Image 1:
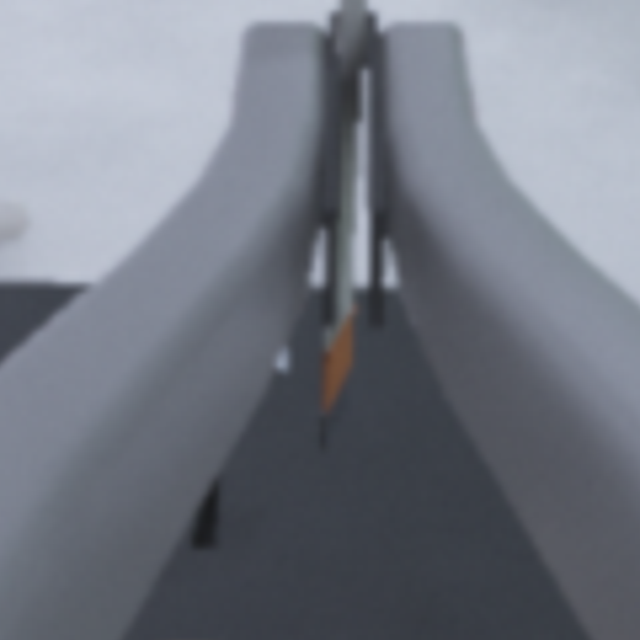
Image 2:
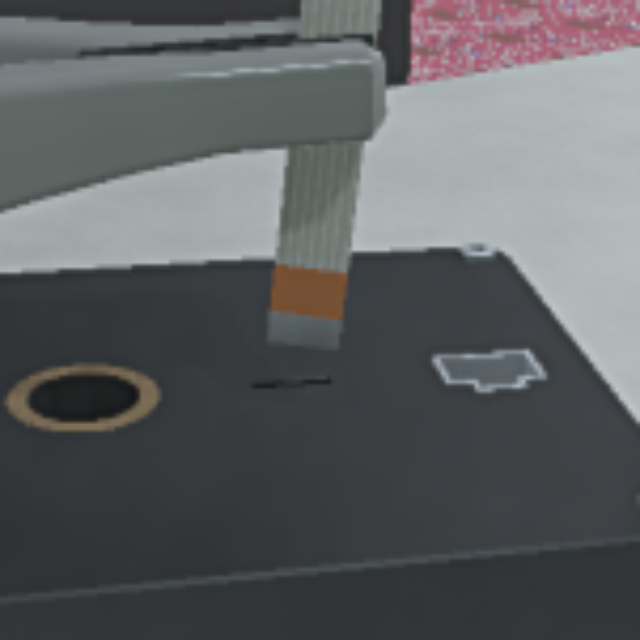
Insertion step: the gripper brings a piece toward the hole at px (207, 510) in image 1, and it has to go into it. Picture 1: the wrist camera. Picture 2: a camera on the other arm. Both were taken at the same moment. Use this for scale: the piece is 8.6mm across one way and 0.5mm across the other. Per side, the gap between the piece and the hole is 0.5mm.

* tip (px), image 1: (334, 426)
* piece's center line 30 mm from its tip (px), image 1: (348, 116)
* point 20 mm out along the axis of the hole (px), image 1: (201, 332)
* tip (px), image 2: (302, 345)
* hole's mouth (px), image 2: (291, 382)
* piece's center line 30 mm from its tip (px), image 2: (330, 101)
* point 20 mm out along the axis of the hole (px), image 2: (291, 234)
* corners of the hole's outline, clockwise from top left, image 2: (253, 382), (326, 376), (329, 382), (255, 387)
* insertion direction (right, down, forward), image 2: [-0.03, 0.89, 0.46]
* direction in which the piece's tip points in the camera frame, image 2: [-0.12, 0.88, 0.47]
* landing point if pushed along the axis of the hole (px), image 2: (302, 424)
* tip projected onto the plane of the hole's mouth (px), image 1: (333, 518)
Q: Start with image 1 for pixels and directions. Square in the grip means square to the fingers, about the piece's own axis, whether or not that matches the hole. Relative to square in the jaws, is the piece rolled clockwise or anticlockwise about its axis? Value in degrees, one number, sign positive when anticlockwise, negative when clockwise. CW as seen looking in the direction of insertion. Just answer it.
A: -14
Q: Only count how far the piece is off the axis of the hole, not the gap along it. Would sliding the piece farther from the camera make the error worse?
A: No
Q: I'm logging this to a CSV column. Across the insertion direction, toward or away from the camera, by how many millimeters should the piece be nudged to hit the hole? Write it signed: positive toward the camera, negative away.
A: -1.4
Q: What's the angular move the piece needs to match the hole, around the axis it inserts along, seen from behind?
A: 14 degrees counterclockwise
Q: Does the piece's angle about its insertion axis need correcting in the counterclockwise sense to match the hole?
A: Yes.
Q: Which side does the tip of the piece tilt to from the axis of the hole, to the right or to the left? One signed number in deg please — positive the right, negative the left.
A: -2
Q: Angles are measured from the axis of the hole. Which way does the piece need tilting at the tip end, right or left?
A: Right
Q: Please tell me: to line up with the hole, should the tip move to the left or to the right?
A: left
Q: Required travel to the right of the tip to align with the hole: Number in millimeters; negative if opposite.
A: -11.8
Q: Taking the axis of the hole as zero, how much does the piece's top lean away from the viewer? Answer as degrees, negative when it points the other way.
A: 5
